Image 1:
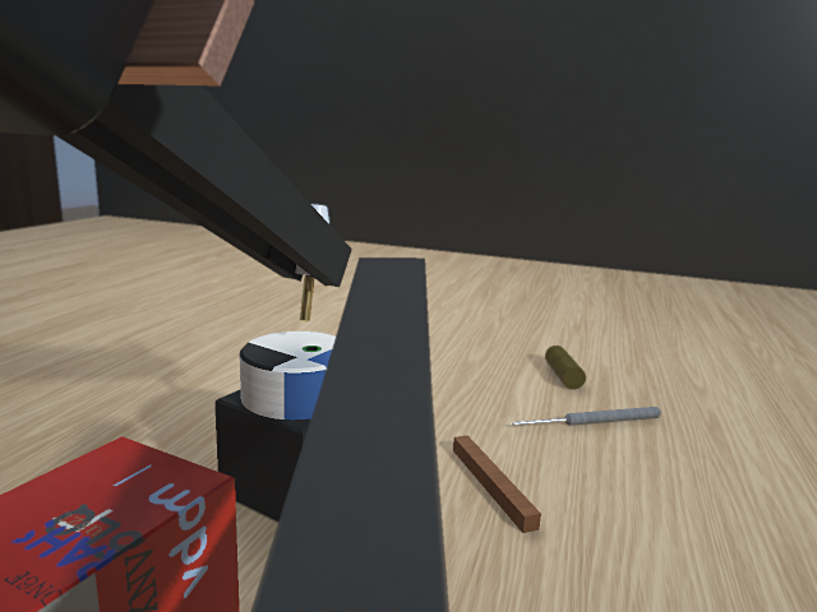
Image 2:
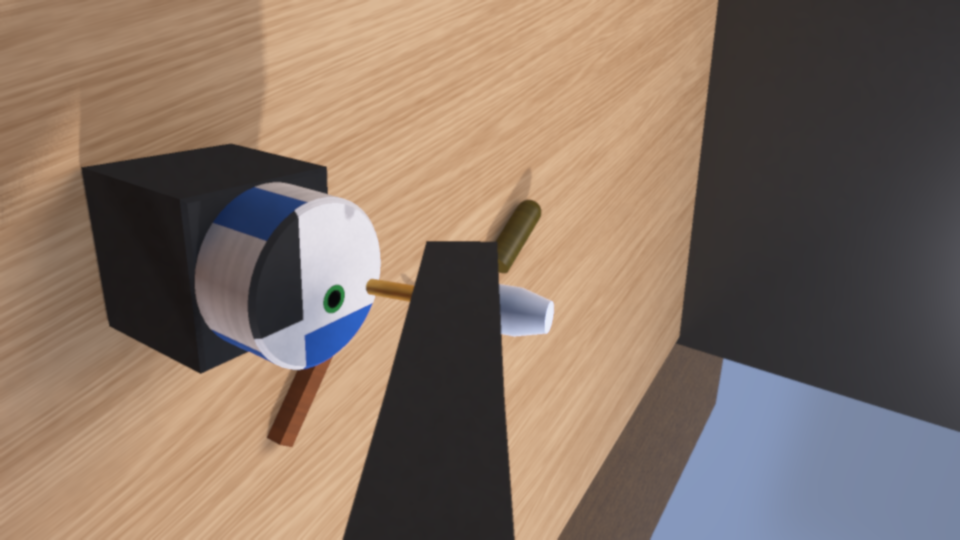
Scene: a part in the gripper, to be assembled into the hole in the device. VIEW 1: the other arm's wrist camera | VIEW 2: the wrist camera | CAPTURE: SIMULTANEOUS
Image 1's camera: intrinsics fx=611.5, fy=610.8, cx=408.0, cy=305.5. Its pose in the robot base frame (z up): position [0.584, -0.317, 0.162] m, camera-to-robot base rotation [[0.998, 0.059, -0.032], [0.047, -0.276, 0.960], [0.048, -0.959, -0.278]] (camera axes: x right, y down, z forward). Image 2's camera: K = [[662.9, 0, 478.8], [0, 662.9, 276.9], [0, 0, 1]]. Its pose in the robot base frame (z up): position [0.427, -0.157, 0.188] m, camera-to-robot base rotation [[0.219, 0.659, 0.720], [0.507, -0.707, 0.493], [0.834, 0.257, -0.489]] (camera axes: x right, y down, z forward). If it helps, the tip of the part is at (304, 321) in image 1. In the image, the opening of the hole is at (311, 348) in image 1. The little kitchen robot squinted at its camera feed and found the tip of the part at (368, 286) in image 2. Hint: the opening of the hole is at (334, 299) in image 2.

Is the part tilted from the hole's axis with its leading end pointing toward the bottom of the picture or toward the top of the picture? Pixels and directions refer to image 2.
down

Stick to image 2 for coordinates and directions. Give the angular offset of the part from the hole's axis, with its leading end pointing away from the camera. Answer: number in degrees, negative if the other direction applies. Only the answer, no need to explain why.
-9
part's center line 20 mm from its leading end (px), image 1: (310, 269)
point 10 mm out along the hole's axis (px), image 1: (312, 323)
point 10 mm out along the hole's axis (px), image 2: (364, 310)
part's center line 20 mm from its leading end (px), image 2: (445, 299)
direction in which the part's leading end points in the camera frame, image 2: [-0.93, -0.15, 0.33]
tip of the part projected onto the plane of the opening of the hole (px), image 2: (339, 276)
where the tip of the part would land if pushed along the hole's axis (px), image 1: (304, 344)

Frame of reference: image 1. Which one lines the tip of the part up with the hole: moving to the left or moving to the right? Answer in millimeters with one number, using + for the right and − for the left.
2.8

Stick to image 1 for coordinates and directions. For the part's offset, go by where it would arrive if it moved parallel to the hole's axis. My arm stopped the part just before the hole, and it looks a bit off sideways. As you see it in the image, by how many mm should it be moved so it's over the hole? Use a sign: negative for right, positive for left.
-2.8 mm

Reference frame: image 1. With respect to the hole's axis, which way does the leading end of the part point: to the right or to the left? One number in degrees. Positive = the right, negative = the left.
-6

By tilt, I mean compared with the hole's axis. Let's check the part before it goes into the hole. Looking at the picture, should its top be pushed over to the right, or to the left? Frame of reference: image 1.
Left
